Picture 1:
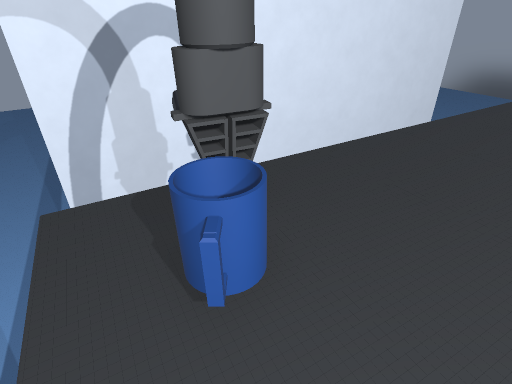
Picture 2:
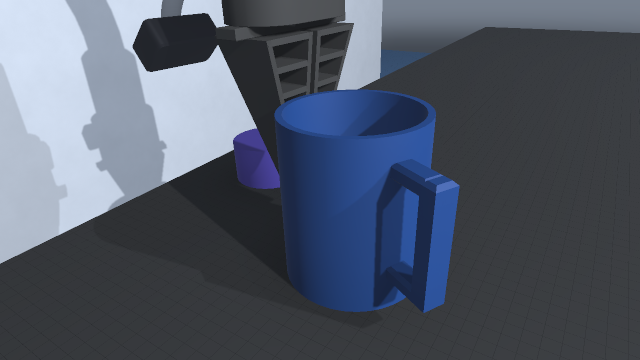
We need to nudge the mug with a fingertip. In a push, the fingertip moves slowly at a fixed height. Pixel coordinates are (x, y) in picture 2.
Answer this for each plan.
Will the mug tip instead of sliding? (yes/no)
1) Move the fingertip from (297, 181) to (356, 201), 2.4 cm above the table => no
